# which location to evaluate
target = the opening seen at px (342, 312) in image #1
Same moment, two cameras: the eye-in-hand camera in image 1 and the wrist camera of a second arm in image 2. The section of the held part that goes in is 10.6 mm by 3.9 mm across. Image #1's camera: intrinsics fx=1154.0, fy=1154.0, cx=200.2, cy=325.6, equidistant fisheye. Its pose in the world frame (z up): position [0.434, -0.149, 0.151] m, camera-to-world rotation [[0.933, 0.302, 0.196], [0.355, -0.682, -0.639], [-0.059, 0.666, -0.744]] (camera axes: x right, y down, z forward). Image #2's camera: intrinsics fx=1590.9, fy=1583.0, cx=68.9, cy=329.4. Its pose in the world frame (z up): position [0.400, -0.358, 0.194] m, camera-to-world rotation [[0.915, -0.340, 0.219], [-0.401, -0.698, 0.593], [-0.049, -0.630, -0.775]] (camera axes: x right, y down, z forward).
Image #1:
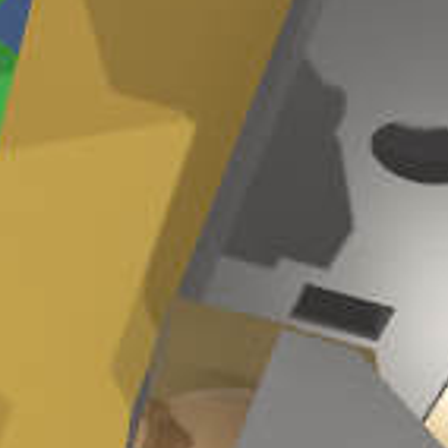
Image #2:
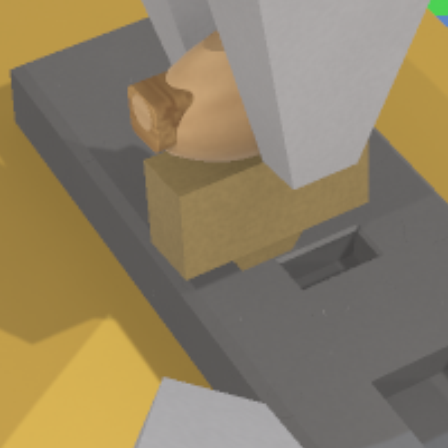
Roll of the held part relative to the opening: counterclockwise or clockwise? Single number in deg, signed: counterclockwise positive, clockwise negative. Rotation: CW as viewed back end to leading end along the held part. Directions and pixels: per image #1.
0
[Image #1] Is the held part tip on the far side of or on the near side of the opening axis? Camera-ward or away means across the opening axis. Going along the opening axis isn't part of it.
near side
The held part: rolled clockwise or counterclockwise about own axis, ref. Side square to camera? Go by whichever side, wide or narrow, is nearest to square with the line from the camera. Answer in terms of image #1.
clockwise
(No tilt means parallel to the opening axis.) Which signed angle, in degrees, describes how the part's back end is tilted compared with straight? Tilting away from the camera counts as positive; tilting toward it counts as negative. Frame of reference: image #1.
-8°
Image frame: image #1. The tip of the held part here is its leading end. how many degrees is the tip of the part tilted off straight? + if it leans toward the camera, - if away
-8°
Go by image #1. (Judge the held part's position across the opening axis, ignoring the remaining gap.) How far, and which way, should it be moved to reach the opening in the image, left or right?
10.5 mm right
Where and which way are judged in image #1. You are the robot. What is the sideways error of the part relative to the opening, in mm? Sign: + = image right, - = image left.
-10.5 mm
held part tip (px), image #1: (262, 326)
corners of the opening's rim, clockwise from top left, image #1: (307, 286), (391, 310), (375, 338), (293, 315)
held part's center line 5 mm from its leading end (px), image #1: (263, 349)
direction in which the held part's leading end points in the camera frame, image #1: [0.01, -0.55, 0.83]
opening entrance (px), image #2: (329, 257)
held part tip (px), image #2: (261, 254)
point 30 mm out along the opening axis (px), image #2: (349, 89)
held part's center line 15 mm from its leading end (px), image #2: (257, 161)
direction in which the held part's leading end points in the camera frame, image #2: [0.12, 0.73, 0.68]
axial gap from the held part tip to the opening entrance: 6.9 mm
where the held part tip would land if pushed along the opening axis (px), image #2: (259, 289)
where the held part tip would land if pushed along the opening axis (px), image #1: (263, 292)
